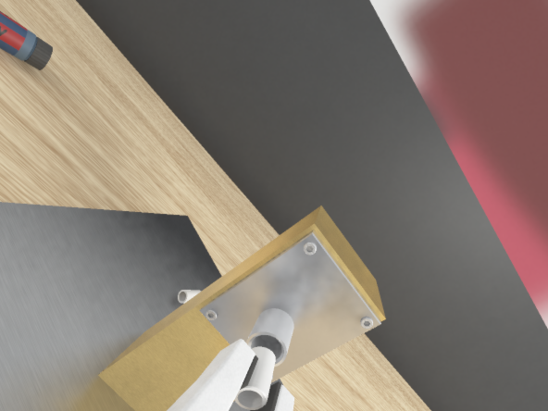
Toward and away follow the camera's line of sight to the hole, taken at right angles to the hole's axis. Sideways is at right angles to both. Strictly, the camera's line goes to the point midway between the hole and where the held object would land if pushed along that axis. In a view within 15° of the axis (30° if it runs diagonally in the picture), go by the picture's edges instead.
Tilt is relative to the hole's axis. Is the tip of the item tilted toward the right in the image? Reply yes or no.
no
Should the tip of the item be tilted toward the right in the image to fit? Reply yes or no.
yes
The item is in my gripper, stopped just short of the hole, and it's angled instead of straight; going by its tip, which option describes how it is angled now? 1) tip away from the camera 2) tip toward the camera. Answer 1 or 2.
2
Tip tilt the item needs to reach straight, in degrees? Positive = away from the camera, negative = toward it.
+4°
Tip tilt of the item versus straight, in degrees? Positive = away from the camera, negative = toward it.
-4°
